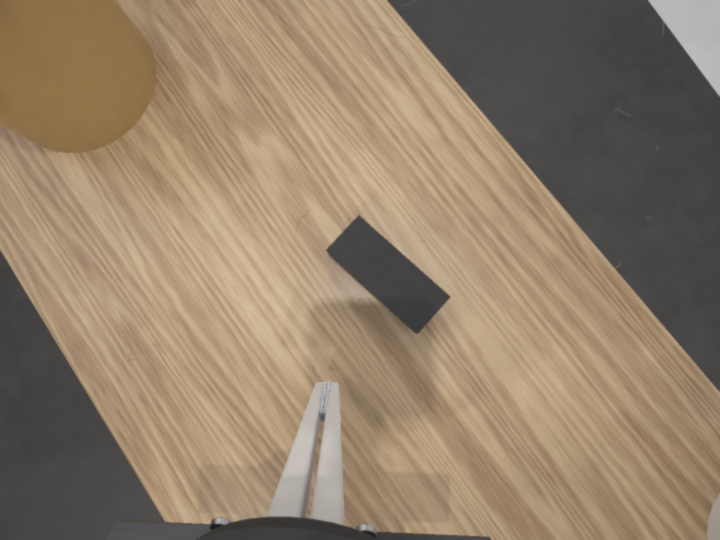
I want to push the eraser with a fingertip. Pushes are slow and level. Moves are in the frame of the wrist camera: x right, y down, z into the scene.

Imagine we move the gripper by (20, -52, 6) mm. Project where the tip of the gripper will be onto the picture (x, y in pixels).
(375, 259)

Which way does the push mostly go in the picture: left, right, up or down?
up

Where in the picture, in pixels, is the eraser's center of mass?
(386, 274)

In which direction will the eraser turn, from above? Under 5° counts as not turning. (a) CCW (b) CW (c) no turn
b

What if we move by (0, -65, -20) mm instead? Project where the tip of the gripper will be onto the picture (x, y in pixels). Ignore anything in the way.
(322, 221)

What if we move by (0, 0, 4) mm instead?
(328, 382)
